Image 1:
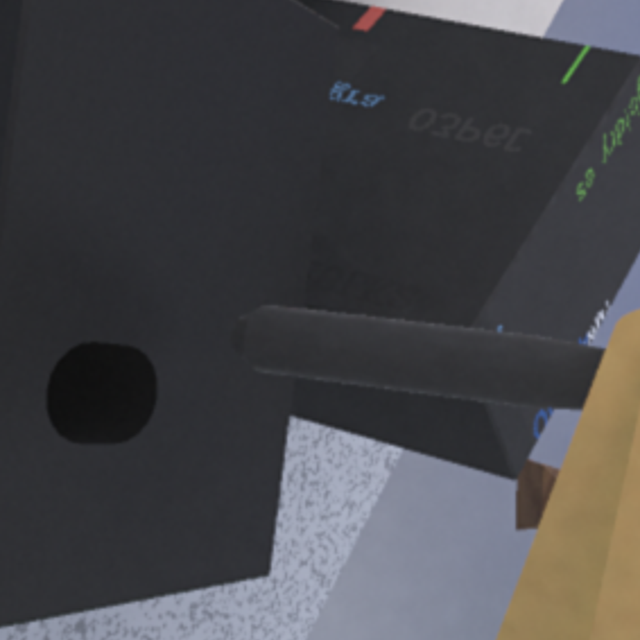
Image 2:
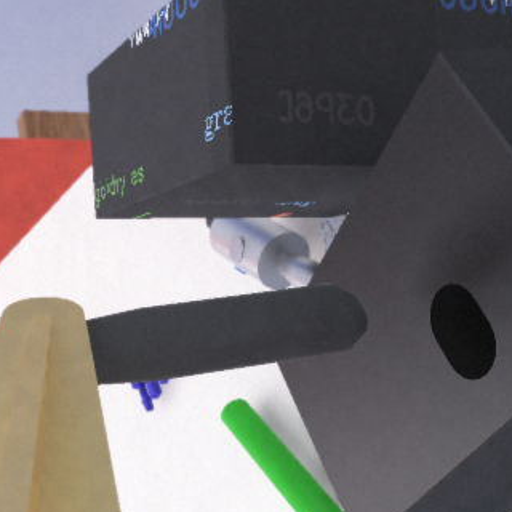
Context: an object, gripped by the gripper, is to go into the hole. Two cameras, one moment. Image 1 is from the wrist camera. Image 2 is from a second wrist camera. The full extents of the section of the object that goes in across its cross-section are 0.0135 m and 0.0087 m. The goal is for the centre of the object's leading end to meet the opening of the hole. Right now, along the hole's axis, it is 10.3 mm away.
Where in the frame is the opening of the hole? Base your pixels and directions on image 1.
(105, 393)

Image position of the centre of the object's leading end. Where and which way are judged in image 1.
(252, 336)

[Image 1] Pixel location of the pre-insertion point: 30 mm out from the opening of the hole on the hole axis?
(319, 424)

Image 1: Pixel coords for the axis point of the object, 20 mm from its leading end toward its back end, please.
(387, 353)

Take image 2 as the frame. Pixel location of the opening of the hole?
(461, 331)

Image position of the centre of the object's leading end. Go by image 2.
(355, 314)

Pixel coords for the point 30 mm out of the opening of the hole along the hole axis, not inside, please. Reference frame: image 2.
(303, 356)

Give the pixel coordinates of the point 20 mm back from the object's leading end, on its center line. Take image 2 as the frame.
(256, 328)

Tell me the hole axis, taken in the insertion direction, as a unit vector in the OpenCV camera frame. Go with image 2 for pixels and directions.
[0.96, -0.14, 0.26]

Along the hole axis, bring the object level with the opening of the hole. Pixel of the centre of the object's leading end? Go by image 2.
(403, 307)

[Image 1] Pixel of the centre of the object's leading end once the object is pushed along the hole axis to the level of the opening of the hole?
(185, 328)

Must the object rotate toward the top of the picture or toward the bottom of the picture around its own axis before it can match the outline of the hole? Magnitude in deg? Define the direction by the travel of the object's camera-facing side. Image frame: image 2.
1 deg down

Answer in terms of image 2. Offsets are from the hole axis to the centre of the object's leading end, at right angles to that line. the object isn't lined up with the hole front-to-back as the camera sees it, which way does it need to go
forward, toward the camera

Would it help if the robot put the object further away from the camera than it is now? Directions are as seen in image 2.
No

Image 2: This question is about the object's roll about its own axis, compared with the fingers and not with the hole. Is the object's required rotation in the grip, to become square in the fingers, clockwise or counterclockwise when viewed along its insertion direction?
Counterclockwise

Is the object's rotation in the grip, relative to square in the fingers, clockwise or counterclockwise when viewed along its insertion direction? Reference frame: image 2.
Clockwise

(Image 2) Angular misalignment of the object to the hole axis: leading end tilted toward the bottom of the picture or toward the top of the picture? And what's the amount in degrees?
0 deg

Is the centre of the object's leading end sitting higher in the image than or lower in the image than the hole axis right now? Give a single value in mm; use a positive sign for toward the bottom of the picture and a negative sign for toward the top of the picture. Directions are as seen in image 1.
-10

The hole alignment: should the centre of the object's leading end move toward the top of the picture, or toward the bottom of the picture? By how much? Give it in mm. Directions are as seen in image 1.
10 mm down
